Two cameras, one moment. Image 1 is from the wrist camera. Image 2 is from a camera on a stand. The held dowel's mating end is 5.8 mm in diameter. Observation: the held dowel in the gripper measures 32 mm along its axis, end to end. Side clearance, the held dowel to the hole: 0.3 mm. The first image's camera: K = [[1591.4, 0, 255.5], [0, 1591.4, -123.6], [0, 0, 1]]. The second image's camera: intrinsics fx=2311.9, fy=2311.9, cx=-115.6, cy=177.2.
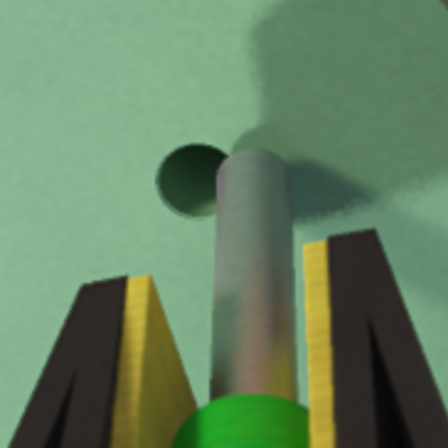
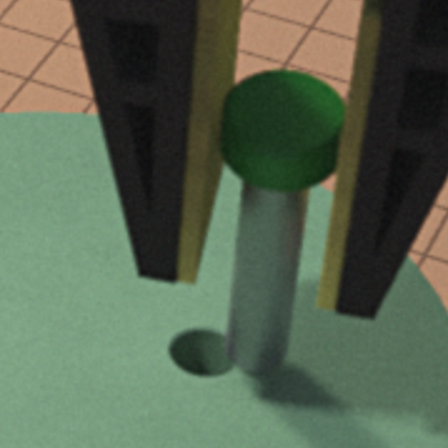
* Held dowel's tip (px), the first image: (254, 179)
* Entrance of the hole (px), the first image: (199, 182)
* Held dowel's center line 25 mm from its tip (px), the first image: (253, 424)
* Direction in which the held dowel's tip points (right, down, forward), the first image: [0.00, -0.45, 0.89]
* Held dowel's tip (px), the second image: (256, 347)
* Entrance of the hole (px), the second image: (205, 351)
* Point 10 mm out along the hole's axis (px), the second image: (214, 270)
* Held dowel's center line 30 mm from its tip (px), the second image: (283, 125)
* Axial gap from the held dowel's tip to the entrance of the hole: 1.6 mm
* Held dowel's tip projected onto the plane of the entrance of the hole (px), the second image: (254, 359)
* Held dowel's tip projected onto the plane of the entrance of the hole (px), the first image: (255, 169)
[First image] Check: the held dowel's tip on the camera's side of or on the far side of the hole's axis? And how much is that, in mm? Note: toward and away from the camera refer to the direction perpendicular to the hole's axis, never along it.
Camera's side, 1.8 mm
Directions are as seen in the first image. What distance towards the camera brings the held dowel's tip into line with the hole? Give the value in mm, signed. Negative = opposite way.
-1.8
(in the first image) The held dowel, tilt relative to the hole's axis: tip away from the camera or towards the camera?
Towards
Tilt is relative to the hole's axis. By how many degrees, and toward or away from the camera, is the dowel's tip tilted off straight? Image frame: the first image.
9 degrees, toward the camera.
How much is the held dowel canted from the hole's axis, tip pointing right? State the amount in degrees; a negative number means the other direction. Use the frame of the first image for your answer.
-4
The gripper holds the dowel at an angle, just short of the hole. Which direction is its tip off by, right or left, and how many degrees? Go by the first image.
Left, 4 degrees
